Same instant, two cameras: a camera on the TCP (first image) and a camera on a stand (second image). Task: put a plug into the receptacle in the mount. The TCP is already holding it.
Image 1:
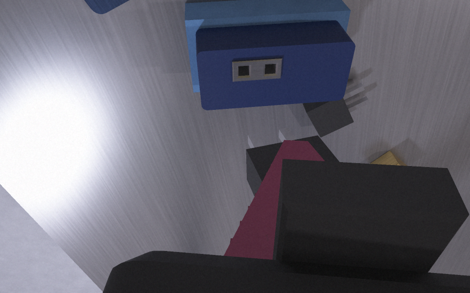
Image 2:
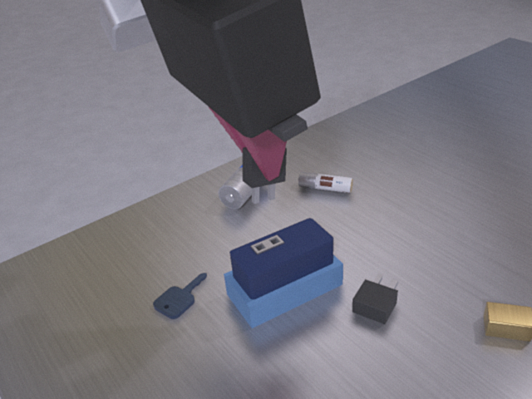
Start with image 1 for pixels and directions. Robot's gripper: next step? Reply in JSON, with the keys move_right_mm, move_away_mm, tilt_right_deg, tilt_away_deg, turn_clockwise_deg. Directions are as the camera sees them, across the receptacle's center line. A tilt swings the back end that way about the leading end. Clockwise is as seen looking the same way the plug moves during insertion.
{"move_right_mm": 2.5, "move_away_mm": -2.7, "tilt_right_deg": -11, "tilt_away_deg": 4, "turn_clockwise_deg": 0}

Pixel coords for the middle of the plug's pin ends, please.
(268, 135)

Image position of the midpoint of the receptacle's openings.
(257, 70)

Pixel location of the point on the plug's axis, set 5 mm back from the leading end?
(272, 142)

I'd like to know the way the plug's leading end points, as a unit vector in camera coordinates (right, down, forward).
[-0.26, -0.57, 0.78]

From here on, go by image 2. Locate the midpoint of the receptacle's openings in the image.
(267, 243)

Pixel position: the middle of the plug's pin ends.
(263, 200)

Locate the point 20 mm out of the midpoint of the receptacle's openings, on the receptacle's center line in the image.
(265, 221)

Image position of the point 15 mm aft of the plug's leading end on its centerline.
(263, 179)

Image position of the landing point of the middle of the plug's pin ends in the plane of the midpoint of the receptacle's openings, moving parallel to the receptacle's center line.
(267, 247)

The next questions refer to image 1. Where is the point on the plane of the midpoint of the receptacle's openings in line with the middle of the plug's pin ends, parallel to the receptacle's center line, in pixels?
(253, 77)

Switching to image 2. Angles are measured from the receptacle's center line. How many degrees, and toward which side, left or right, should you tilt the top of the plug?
6 degrees, left

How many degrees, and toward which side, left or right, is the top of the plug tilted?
6 degrees, right
